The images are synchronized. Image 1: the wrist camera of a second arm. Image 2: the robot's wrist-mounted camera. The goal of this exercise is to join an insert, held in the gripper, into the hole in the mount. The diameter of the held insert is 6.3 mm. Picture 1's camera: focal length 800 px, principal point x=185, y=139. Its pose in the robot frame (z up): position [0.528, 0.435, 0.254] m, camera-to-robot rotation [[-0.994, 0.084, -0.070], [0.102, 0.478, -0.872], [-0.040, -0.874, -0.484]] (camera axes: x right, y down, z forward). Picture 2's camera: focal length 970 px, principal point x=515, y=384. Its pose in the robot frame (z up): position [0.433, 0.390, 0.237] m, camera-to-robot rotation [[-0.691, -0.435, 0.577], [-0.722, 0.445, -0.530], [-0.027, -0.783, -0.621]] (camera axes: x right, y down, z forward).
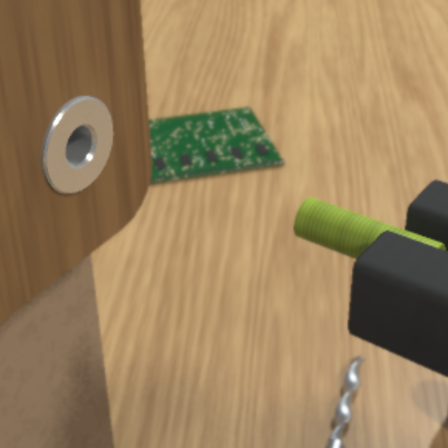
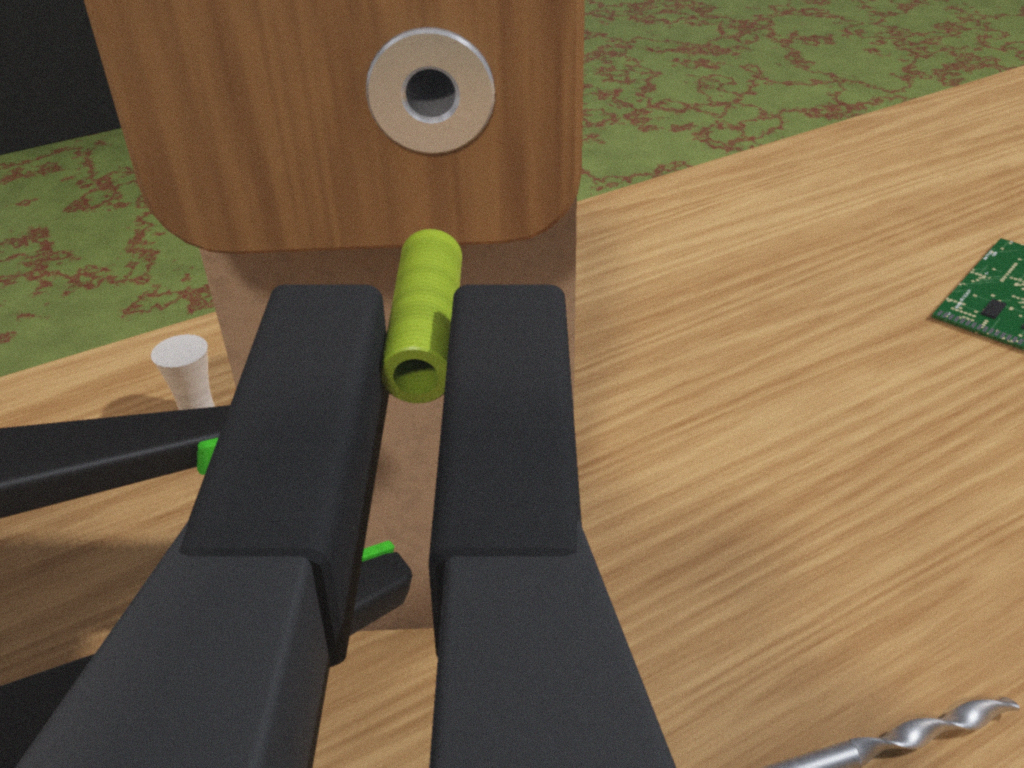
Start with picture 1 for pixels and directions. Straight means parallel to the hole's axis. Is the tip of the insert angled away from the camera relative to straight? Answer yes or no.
yes

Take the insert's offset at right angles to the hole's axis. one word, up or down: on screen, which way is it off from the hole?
up

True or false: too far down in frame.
False

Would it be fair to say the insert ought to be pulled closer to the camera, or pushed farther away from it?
pulled

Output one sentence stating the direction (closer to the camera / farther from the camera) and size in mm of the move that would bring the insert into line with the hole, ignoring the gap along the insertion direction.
Move it 1.3 mm closer to the camera.
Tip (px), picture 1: x=304, y=217
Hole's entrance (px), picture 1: x=81, y=146
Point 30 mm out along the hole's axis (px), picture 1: x=221, y=195
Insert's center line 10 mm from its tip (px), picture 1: x=365, y=239
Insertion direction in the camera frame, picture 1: [-0.81, -0.26, 0.53]
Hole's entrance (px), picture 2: x=430, y=95
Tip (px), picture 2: x=431, y=256
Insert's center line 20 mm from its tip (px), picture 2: x=416, y=372
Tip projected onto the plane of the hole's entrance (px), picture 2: x=442, y=94
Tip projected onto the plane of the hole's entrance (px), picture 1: x=87, y=142
